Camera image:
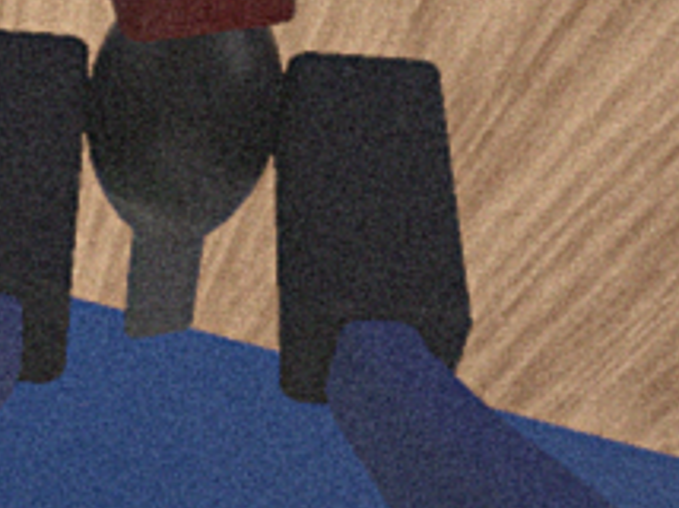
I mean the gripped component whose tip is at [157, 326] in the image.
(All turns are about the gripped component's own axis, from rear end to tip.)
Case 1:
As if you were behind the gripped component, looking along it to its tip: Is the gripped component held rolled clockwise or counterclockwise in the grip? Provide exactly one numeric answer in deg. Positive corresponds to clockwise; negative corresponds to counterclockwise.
-16

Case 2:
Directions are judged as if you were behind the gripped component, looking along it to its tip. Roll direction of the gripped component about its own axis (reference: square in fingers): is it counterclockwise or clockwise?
Counterclockwise
